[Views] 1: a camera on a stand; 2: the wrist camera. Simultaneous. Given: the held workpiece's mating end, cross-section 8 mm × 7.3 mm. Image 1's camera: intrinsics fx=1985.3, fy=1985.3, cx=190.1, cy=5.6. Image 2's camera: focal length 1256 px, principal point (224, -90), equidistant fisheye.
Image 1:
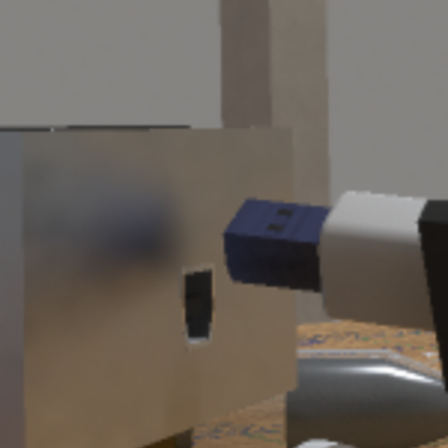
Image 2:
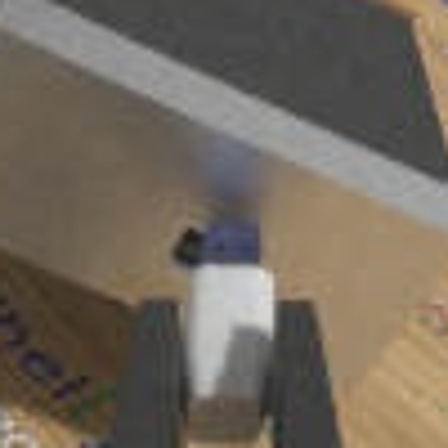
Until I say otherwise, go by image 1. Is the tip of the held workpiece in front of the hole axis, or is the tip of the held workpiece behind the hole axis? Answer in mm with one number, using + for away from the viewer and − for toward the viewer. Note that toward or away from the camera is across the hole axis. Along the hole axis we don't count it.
0.8
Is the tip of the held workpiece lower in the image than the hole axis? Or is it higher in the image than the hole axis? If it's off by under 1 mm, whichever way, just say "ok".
Higher
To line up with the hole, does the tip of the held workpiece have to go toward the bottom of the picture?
Yes
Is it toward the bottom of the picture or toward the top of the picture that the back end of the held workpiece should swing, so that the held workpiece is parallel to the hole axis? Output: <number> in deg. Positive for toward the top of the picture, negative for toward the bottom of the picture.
6
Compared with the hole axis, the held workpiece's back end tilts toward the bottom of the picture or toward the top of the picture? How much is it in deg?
6° down
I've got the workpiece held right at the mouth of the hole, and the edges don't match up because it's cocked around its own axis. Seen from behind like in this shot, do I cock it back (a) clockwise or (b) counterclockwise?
a
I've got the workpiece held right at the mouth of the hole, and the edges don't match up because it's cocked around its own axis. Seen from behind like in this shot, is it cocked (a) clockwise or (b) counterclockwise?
b
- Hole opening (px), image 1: (198, 306)
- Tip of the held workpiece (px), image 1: (236, 242)
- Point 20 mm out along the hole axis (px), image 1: (362, 310)
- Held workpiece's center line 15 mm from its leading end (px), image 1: (359, 256)
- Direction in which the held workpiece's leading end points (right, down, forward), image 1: [-0.93, -0.07, 0.36]
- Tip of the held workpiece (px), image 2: (233, 240)
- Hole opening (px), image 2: (201, 256)
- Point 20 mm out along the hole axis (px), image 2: (197, 340)
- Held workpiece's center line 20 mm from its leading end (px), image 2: (228, 338)
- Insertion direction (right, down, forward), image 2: [0.01, -0.34, 0.94]
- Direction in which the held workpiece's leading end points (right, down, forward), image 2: [0.04, -0.44, 0.90]
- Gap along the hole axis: 4.3 mm
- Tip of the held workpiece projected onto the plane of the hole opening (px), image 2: (233, 223)
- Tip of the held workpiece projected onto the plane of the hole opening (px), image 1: (202, 241)
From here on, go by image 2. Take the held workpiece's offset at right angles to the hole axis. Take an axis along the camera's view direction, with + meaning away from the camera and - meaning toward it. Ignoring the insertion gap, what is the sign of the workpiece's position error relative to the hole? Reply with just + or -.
-
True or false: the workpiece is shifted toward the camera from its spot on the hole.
True
